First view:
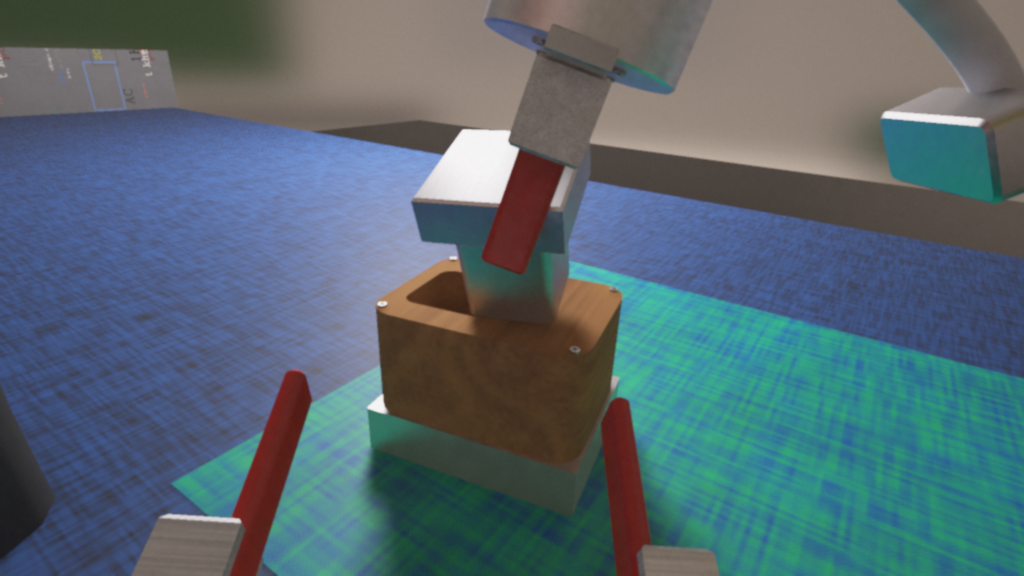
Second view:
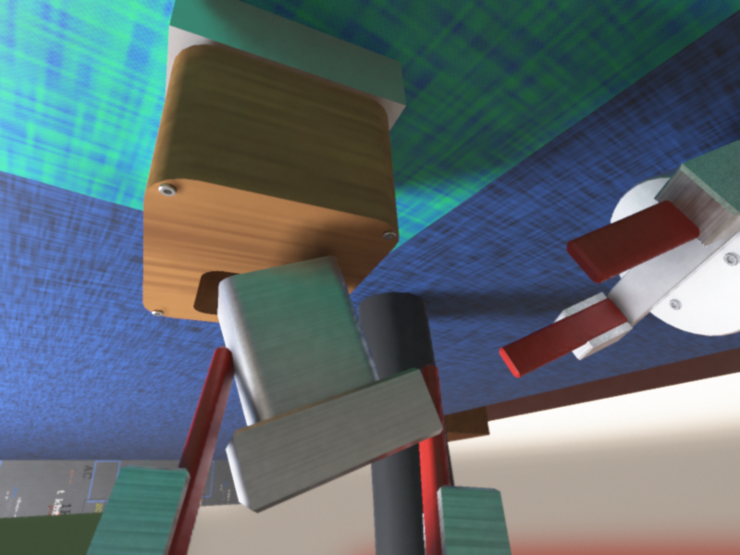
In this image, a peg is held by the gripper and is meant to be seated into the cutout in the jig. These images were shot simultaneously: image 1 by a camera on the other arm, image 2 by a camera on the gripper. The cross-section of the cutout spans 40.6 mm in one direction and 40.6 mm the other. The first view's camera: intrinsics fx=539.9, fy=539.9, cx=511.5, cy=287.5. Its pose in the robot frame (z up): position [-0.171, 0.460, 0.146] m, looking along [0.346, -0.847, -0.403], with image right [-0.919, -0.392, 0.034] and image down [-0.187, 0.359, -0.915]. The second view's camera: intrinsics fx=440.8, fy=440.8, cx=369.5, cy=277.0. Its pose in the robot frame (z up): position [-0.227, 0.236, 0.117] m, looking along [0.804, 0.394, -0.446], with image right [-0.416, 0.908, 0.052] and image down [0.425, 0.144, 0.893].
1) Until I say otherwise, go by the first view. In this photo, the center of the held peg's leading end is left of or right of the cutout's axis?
right
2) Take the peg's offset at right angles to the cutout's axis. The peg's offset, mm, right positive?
25.0 mm
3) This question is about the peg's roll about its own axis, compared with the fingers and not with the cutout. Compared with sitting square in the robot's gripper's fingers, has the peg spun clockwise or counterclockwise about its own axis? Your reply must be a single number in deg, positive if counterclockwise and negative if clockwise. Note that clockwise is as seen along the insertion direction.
-13
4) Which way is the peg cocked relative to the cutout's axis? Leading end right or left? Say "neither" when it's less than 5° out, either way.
right
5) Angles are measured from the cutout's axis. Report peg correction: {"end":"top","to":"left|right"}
{"end":"top","to":"right"}
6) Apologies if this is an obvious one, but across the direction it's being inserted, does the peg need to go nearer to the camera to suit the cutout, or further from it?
further
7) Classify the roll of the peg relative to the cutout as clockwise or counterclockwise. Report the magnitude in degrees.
counterclockwise, 7°
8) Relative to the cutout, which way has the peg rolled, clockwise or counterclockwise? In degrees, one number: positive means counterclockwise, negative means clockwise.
7
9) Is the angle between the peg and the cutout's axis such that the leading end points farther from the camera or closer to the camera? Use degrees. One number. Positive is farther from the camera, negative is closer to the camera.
18
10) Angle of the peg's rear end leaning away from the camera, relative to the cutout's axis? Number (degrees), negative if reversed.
-18
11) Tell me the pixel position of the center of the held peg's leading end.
(520, 289)
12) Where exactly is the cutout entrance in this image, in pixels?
(463, 291)
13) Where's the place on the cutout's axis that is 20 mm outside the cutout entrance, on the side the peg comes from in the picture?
(463, 249)
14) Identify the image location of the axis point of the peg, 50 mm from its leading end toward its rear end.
(508, 187)
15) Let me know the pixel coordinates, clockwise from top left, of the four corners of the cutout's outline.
(399, 299), (446, 269), (522, 284), (484, 319)
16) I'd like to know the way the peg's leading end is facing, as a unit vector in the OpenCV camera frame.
[0.10, 0.75, 0.66]
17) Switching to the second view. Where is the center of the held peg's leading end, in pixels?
(275, 288)
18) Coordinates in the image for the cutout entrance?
(252, 299)
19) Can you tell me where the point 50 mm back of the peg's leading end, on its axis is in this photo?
(323, 439)
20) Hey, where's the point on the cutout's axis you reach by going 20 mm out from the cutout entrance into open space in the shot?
(248, 348)
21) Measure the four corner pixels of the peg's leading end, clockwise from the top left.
(219, 278), (339, 253), (315, 295), (217, 319)
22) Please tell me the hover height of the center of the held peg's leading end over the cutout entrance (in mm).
7.8 mm
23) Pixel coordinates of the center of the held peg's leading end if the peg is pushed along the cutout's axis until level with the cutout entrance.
(276, 267)
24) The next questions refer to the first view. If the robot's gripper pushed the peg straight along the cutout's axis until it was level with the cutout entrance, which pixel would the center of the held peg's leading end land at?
(520, 306)
